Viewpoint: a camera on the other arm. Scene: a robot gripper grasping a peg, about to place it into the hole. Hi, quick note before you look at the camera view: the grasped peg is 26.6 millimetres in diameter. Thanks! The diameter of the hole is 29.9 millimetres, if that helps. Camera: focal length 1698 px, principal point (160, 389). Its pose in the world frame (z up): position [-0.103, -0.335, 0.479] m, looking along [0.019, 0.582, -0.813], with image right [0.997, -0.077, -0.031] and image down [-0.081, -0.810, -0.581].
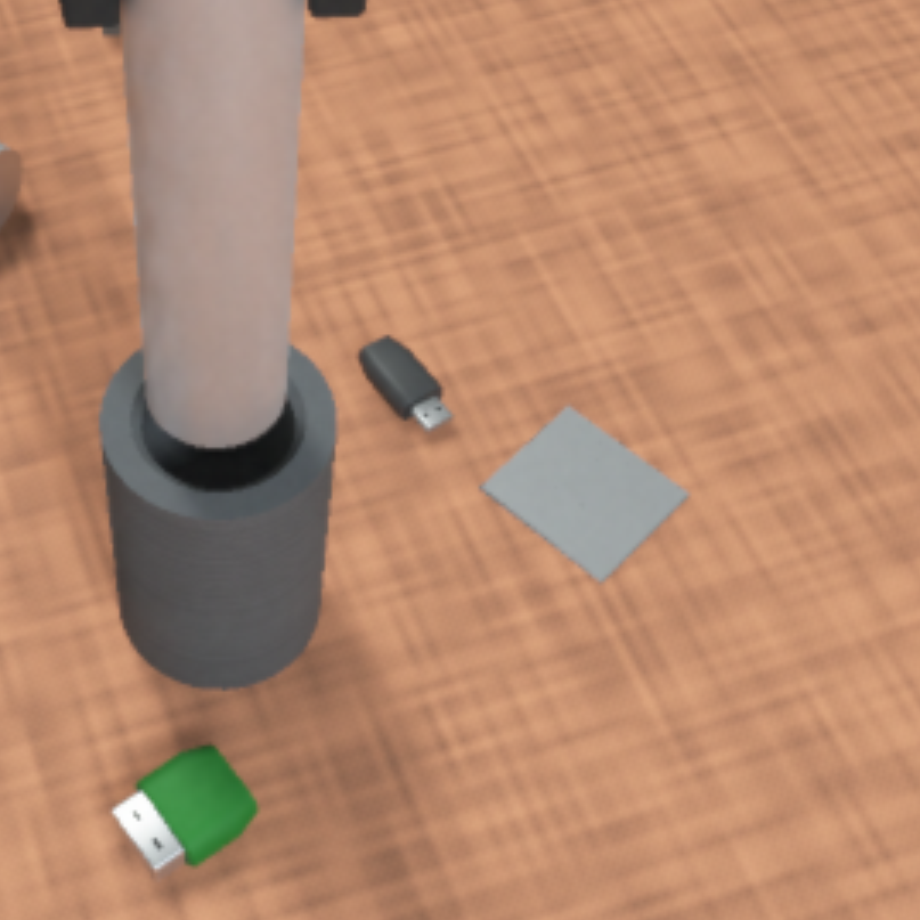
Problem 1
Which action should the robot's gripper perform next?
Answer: It's lined up and straight, so guide it straight in.
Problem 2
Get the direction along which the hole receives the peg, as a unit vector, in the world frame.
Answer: [0.00, 0.00, -1.00]
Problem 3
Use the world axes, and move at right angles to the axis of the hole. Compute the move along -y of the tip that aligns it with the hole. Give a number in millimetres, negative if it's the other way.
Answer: +1.1
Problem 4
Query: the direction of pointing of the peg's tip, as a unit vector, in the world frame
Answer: [0.00, 0.00, -1.00]
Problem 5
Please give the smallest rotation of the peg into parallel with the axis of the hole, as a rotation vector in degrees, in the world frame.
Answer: [0, 0, 0]
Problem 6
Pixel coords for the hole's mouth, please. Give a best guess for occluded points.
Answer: (218, 417)
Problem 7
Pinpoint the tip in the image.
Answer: (215, 389)
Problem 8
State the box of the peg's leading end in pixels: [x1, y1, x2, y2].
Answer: [145, 333, 286, 447]
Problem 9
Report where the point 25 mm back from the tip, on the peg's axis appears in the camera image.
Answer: (215, 306)
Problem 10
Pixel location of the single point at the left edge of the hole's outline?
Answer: (140, 418)
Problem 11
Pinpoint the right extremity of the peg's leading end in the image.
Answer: (286, 388)
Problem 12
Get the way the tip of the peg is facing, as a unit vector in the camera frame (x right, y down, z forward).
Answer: [0.03, 0.58, 0.81]
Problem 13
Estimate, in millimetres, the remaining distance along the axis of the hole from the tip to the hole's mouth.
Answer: 8.0 mm
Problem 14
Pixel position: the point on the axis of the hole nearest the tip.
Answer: (217, 393)
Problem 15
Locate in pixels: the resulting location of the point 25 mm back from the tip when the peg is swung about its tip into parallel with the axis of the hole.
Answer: (215, 307)
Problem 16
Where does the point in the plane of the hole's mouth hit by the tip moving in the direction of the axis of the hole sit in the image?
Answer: (216, 413)
